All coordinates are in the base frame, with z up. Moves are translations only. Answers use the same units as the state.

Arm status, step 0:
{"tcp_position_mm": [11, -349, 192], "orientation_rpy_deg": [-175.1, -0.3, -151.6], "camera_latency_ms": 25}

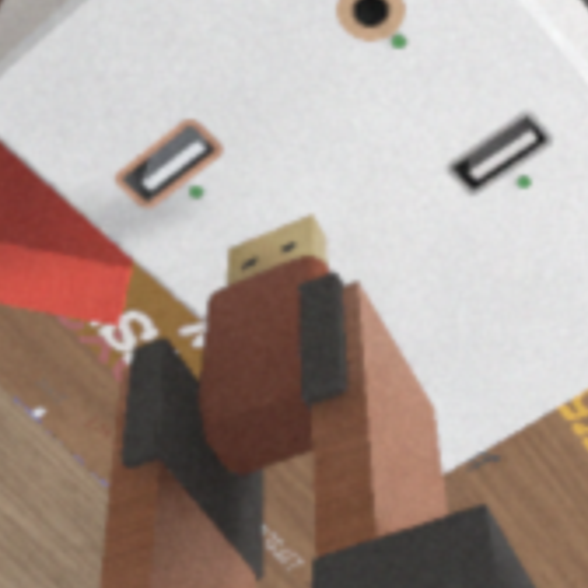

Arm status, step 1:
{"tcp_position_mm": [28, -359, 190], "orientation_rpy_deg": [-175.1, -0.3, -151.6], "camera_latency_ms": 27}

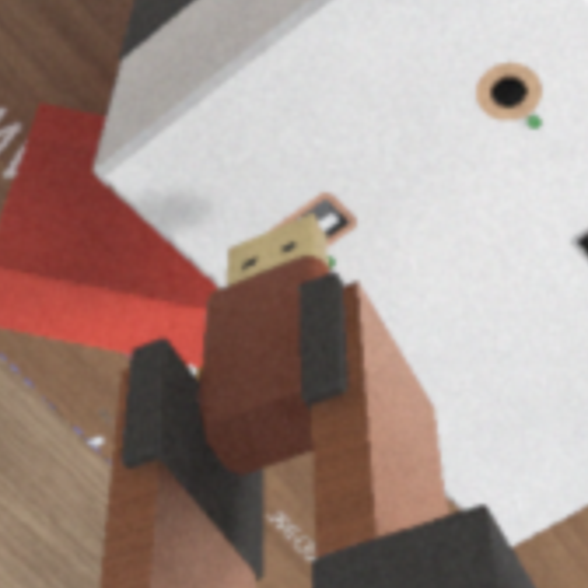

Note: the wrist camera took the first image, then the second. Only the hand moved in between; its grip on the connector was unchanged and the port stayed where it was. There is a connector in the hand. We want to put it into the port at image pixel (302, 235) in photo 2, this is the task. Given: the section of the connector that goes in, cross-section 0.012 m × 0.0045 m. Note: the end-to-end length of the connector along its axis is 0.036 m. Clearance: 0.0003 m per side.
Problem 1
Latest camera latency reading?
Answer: 27 ms
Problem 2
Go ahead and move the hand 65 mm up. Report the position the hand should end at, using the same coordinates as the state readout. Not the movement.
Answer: [28, -359, 255]
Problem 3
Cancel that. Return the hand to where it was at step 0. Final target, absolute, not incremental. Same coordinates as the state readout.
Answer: [11, -349, 192]
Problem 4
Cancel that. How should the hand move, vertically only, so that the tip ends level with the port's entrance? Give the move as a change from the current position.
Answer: [0, 0, -7]
